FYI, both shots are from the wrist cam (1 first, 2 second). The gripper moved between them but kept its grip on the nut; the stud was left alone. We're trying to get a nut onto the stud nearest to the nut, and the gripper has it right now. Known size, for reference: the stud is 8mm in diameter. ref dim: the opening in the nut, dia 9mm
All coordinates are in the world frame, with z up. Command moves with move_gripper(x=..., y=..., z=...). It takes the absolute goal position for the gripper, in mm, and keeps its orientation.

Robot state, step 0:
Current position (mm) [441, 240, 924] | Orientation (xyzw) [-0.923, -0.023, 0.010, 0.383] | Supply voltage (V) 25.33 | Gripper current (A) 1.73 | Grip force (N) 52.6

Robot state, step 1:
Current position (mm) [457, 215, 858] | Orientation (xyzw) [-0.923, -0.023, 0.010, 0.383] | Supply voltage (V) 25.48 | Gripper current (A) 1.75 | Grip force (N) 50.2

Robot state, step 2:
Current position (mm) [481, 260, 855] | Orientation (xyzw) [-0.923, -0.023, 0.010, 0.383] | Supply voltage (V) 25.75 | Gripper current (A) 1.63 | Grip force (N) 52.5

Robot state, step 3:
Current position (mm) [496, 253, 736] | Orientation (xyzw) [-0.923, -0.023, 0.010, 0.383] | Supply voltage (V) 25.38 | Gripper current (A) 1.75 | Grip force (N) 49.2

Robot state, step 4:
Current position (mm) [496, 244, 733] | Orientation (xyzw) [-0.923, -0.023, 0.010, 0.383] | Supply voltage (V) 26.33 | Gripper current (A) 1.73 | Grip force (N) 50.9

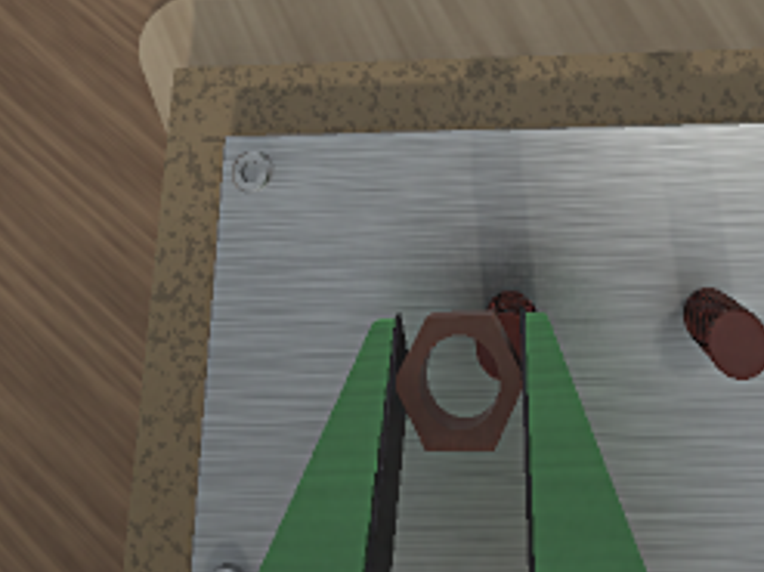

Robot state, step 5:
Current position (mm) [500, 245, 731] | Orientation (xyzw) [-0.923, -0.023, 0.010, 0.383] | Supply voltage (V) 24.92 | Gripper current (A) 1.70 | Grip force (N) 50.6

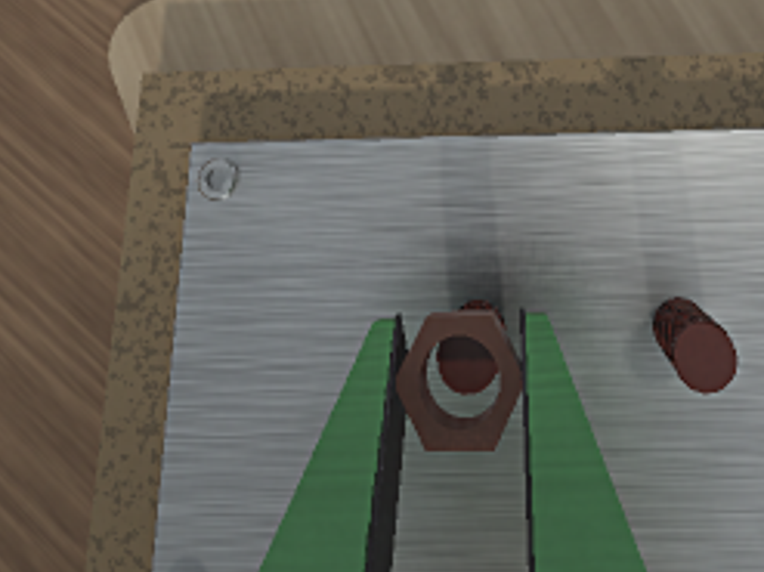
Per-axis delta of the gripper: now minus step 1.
[43, 30, -127]
